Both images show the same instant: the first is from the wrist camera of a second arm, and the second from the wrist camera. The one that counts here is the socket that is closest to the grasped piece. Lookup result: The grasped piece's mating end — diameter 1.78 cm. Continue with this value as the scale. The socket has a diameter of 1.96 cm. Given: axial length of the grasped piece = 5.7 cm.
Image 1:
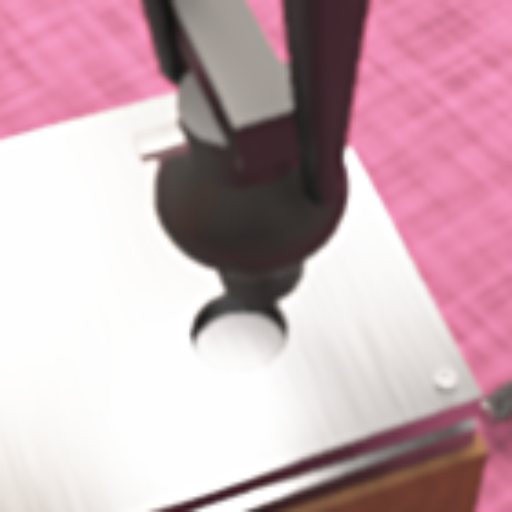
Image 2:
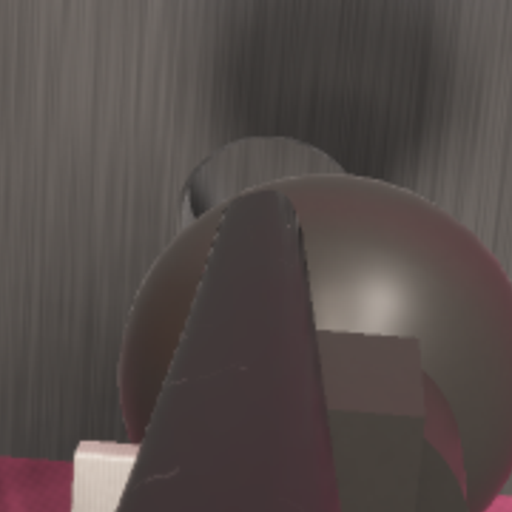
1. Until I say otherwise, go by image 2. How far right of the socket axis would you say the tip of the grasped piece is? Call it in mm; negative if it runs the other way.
7
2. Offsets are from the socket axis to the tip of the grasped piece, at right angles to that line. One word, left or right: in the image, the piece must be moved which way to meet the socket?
left
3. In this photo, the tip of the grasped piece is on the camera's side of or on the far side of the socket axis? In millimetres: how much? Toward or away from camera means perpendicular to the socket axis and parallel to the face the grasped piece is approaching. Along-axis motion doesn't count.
3 mm to the camera's side
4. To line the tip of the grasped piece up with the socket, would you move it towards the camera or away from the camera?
Away
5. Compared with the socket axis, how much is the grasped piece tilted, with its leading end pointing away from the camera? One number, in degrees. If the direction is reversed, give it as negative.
2
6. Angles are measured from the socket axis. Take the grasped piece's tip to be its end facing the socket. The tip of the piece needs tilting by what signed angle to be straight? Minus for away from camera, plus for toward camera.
+2°
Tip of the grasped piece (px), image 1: [261, 272]
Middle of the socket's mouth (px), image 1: [238, 330]
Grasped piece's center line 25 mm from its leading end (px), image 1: [251, 185]
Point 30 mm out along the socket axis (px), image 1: [227, 236]
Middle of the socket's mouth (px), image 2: [269, 222]
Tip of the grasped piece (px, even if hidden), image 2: [331, 253]
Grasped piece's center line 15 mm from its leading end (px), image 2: [329, 325]
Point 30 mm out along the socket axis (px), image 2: [253, 371]
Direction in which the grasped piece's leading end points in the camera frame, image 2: [0.02, -0.22, 0.98]
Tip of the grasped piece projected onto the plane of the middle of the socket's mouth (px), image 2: [332, 201]
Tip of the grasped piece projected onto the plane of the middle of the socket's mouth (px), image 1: [264, 308]
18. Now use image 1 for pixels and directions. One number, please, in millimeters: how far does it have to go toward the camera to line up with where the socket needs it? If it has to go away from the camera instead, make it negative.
+5 mm
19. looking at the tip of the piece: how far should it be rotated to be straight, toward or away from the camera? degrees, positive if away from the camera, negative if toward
+2°
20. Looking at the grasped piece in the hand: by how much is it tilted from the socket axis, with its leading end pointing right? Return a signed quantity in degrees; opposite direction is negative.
1
